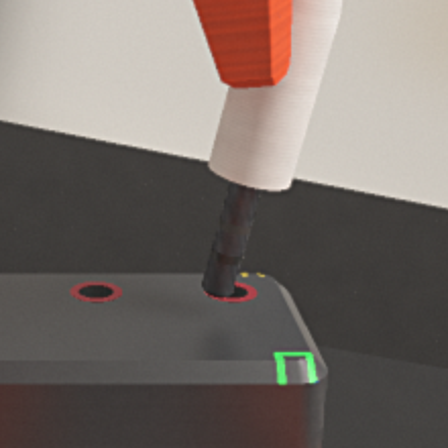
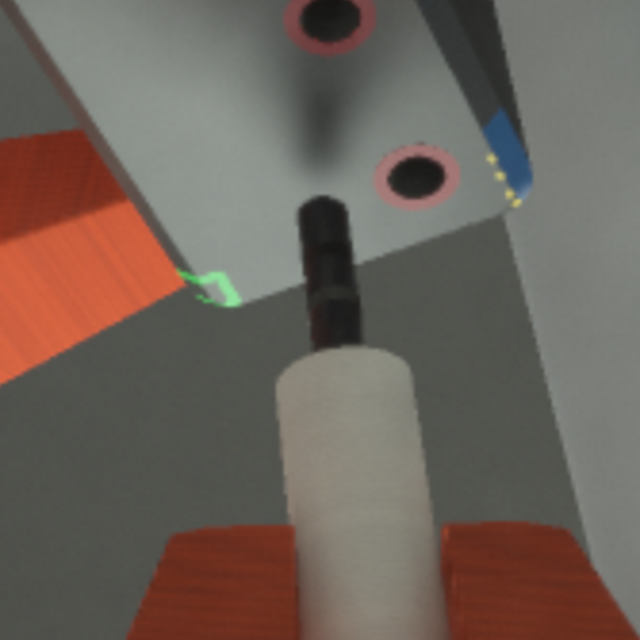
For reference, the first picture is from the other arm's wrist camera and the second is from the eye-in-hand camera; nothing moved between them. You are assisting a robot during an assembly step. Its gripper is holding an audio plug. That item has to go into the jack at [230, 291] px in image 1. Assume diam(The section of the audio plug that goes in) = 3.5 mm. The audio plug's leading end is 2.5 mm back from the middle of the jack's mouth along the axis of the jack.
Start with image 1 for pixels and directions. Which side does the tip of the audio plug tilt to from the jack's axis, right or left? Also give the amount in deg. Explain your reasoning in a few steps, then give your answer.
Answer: Tip at [215, 292]
30 mm back along its center line: [290, 25]
If it were straight, that would be at [228, 16]
The difference has a component of 62.6 px right
At about 10.15 px/mm, that's 62.6 / 10.15 = 6.2 mm
Its tail end leans asin(6.2 / 30) = 12° that way, so its tip points left
Final answer: Left, 12°
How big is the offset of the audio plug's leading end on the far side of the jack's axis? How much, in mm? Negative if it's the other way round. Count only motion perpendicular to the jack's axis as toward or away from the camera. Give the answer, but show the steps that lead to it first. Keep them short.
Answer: Image 1: tip at [215, 292], jack at [230, 291]
Image 2: tip at [321, 206], jack at [416, 177]
Let g be the gap along the axis, d the offset away from image 1's camera, and s the offset to the right in image 1
s ≈ -1.6 mm
In image 1 it looks -0.2 mm out along the axis: 0.93 g + 0.38 d = -0.2
In image 2 it looks -6.7 mm across the axis (right is positive): 1.0 d + 0.1 s = -6.7
Solving: g = 2.5 mm, d = -6.5 mm
Final answer: -6.5
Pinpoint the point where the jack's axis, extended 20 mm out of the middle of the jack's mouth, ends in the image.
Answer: [239, 122]
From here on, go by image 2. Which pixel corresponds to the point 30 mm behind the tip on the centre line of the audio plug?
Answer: [373, 618]
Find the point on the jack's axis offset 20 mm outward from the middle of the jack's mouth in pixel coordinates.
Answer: [451, 393]
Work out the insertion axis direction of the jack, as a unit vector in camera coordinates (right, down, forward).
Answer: [-0.04, -0.61, 0.79]
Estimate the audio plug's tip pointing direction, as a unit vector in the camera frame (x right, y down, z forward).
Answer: [-0.08, -0.76, 0.65]
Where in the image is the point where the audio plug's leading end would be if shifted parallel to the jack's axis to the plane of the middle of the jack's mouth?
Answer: [318, 181]
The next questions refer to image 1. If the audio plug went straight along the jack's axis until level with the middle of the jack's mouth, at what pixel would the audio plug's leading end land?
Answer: [214, 313]
